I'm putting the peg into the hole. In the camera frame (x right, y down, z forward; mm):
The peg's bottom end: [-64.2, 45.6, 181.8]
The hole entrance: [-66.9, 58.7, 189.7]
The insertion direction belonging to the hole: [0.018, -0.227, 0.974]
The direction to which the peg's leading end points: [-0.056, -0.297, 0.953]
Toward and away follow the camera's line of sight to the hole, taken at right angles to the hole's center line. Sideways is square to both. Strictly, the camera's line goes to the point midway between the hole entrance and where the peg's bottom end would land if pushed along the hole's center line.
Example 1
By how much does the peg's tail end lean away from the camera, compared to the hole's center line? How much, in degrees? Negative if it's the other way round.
1
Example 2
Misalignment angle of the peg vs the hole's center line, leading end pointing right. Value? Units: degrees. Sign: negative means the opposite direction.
-6
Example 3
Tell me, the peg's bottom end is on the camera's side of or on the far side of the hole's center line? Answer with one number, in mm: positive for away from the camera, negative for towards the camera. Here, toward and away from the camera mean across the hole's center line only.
-13.4
